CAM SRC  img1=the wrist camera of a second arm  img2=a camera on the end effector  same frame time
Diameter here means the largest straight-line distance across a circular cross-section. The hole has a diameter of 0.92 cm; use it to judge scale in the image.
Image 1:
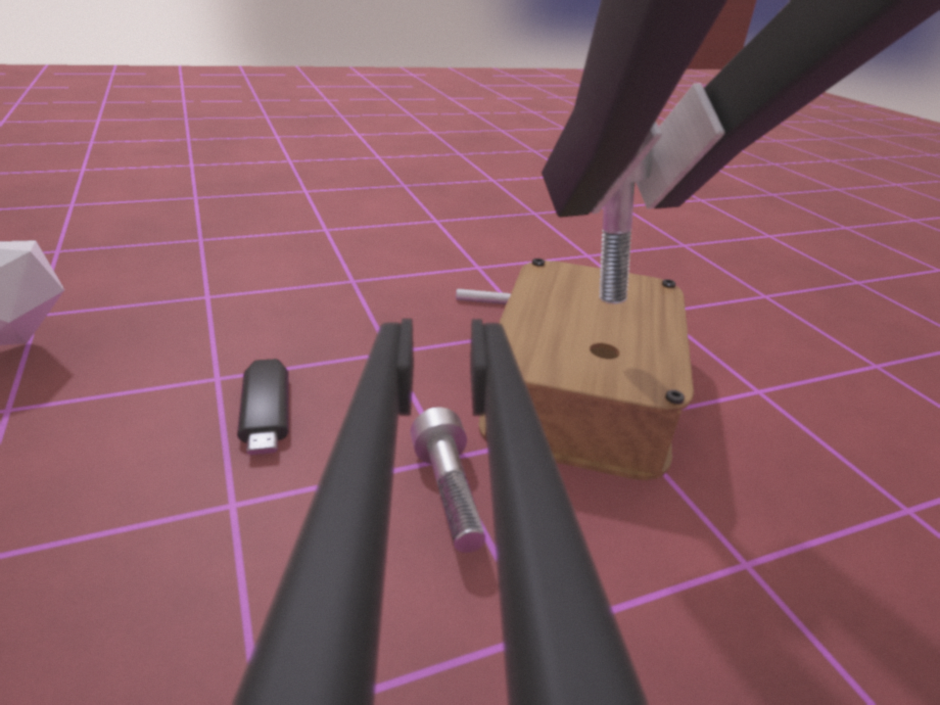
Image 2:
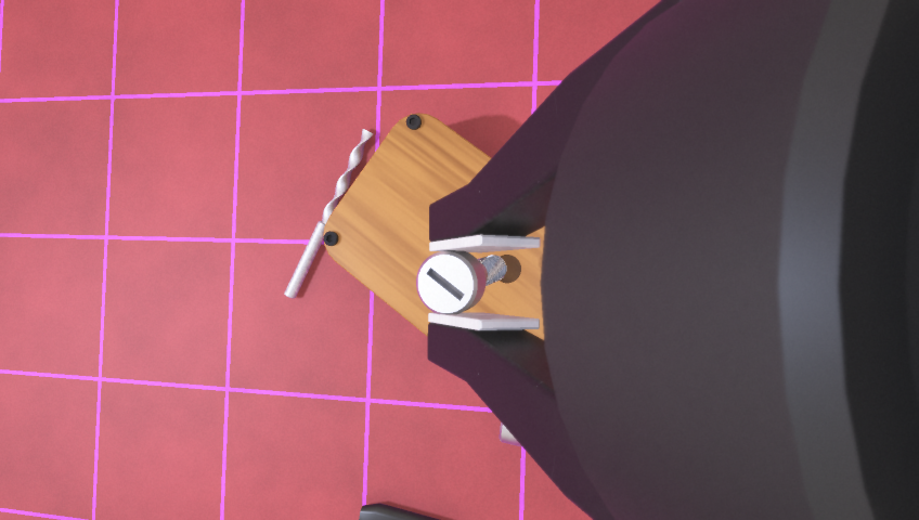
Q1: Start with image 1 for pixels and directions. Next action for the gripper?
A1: Swing the gripped fastener's back end 8° right, pivoting on its tip. Move the gripped fastener 0.9 mm right and 0.9 mm closer to the camera. Then push it straight in.
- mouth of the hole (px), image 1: (604, 350)
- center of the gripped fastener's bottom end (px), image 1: (613, 298)
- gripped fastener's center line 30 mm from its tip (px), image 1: (618, 194)
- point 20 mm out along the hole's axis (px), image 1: (617, 291)
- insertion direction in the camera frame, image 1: [-0.07, 0.83, 0.55]
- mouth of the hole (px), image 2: (507, 268)
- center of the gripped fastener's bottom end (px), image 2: (494, 268)
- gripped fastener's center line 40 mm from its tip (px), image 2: (449, 282)
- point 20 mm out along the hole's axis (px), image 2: (496, 267)
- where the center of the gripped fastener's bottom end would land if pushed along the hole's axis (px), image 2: (503, 269)
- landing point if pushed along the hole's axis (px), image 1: (602, 348)
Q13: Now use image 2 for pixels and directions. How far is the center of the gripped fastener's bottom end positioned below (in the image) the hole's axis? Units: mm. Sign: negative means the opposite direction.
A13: +0.1
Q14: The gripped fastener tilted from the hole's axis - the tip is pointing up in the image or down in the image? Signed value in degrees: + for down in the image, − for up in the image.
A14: -6
